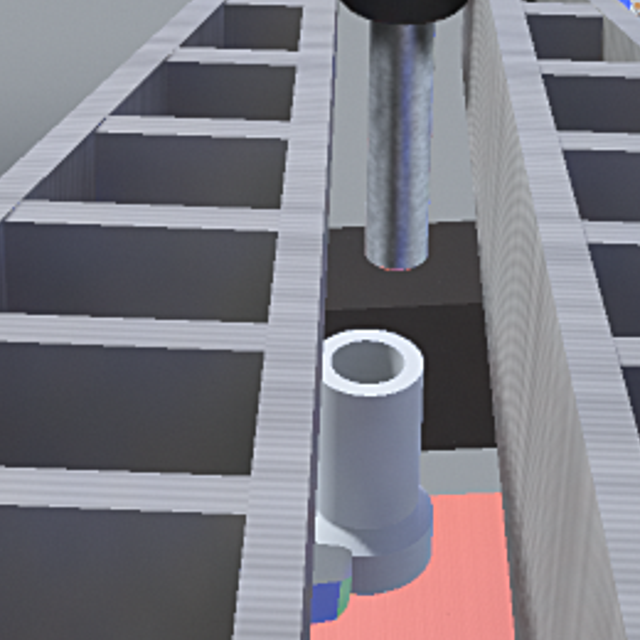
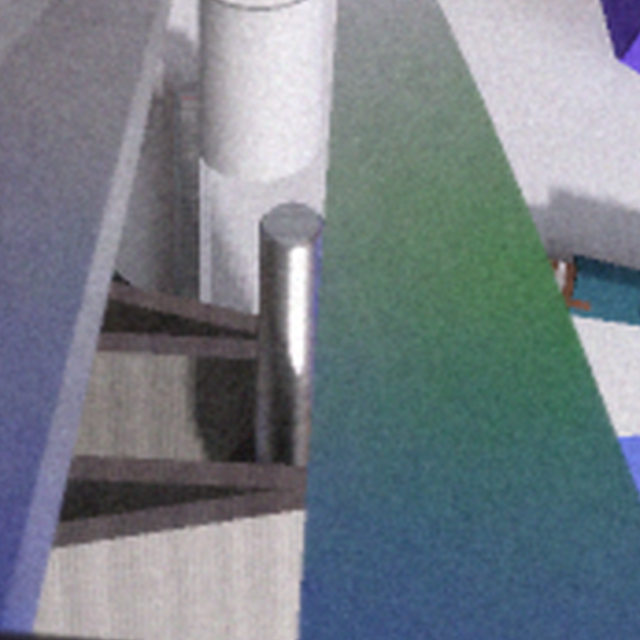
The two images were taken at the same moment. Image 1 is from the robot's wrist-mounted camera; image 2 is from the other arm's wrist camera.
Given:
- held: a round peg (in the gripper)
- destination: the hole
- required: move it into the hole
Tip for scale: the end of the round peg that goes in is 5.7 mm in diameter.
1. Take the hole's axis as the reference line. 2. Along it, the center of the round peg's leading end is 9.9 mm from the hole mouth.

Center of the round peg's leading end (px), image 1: (396, 255)
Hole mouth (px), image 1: (367, 361)
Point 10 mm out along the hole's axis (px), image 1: (369, 271)
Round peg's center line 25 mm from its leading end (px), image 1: (402, 9)
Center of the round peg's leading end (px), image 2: (291, 222)
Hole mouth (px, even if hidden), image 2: (258, 139)
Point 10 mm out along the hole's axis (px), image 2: (257, 242)
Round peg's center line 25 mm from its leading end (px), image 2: (287, 460)
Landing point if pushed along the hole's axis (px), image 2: (293, 122)
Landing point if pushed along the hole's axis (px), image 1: (393, 344)
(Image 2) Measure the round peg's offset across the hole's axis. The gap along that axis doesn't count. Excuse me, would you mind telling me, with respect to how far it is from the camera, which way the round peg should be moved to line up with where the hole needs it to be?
Nearer the camera
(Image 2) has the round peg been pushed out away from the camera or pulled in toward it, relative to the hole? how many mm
pushed out away from the camera, 2.3 mm
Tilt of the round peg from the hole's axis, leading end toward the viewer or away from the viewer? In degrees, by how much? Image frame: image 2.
0°
